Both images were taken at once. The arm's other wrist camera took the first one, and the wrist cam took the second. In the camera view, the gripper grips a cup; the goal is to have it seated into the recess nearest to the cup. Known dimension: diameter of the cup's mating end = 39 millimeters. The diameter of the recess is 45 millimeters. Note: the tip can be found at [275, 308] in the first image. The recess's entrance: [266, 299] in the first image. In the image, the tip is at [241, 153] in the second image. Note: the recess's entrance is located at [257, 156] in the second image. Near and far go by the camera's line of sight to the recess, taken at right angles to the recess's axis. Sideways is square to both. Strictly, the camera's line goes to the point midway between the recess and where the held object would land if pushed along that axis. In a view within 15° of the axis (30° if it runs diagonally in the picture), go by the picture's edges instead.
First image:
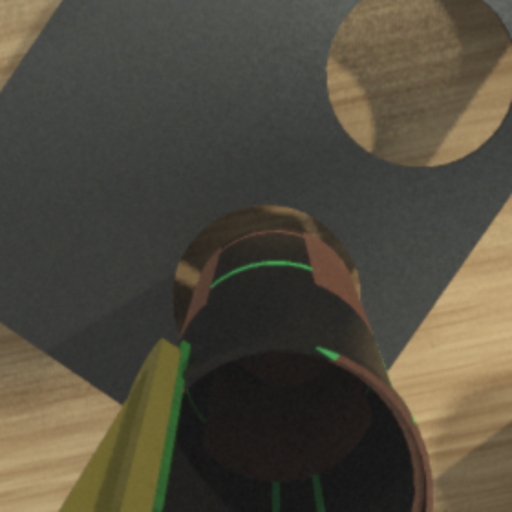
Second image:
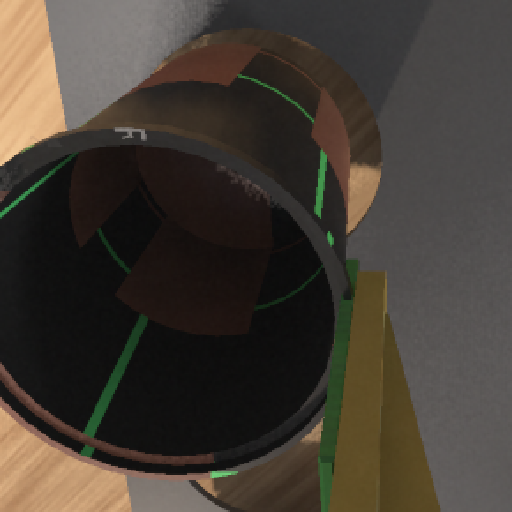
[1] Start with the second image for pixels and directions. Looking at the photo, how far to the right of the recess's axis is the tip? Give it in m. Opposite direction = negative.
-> -0.003
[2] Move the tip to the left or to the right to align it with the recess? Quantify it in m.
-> 0.003 m right
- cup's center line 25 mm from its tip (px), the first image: [277, 367]
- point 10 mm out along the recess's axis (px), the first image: [266, 320]
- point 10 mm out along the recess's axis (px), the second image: [248, 176]
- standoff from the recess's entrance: 0.000 m
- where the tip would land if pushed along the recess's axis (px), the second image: [241, 153]
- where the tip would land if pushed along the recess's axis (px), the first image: [275, 308]
